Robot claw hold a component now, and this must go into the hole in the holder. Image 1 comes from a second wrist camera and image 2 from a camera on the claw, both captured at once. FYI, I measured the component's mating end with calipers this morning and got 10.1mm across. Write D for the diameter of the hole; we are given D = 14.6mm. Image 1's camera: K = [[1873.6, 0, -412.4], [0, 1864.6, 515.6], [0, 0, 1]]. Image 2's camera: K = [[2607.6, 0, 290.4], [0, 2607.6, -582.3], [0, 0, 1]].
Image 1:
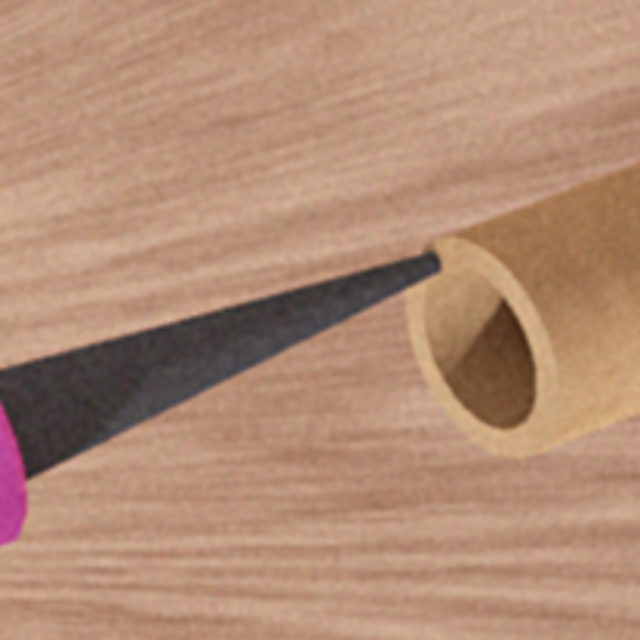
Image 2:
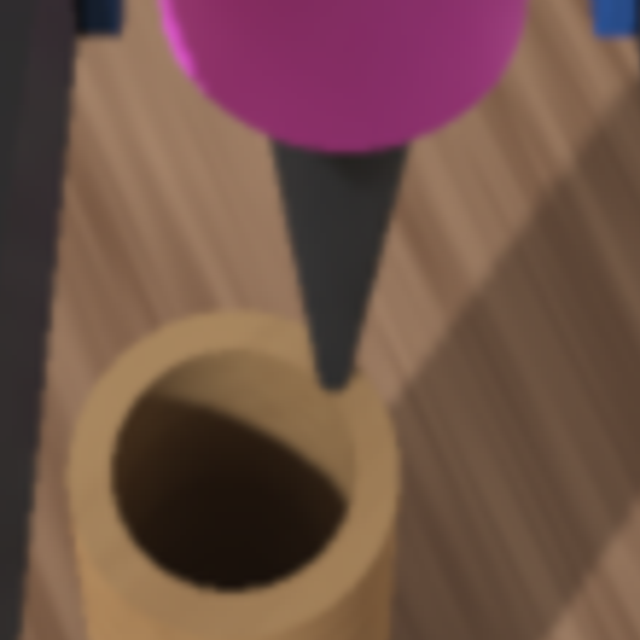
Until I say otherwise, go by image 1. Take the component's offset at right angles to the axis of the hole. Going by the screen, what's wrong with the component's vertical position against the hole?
It's high
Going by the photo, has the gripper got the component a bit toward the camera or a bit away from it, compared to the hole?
A bit away from the camera, 0.7 mm.
